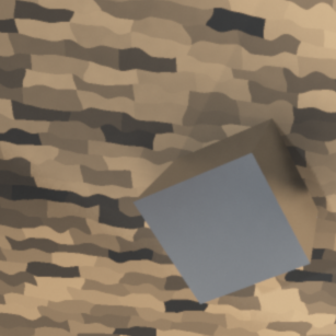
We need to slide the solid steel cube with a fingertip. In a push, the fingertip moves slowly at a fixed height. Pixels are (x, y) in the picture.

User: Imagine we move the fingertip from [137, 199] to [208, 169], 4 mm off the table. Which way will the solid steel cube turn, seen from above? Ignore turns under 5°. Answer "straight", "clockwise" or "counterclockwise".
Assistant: clockwise
